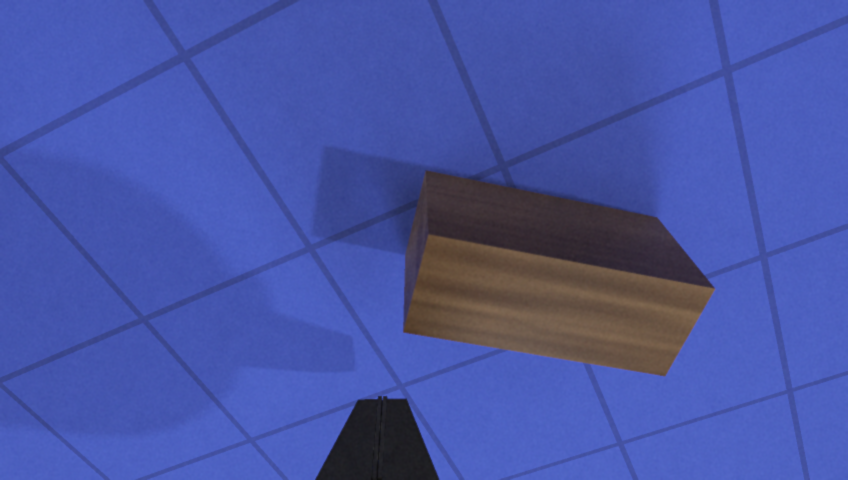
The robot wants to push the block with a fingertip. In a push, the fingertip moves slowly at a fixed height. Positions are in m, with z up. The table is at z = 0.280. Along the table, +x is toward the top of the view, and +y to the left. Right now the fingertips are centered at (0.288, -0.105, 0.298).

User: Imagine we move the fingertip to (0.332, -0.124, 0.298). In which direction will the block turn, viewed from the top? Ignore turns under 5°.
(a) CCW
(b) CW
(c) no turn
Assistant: b

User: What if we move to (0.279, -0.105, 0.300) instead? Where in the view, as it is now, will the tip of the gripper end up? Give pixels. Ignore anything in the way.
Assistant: (384, 445)

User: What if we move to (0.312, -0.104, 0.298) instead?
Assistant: (377, 333)

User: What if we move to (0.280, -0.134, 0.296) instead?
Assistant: (500, 428)

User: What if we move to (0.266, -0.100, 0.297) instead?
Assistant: (369, 469)
